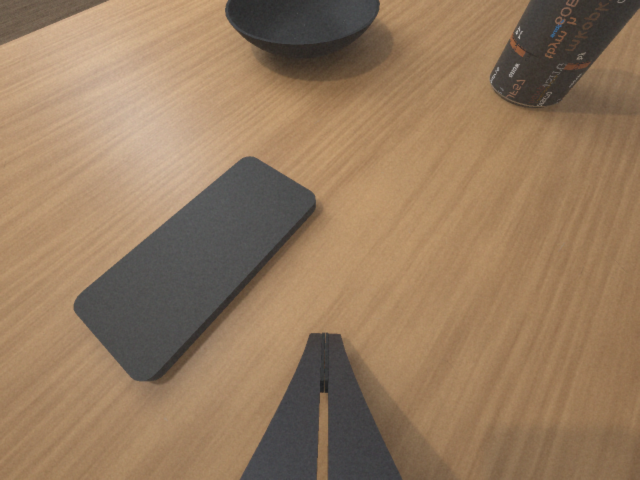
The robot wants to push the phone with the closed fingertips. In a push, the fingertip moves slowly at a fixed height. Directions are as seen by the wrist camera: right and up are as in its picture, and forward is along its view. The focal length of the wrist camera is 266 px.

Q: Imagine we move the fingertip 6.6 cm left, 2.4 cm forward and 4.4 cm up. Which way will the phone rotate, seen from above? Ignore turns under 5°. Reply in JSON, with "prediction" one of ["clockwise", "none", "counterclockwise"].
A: {"prediction": "none"}

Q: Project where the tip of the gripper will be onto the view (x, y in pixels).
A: (220, 255)

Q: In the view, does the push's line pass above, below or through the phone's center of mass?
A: Through it

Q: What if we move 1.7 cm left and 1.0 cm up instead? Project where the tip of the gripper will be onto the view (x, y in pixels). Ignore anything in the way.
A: (294, 320)

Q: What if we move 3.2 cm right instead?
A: (383, 337)

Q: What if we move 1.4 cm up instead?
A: (325, 312)
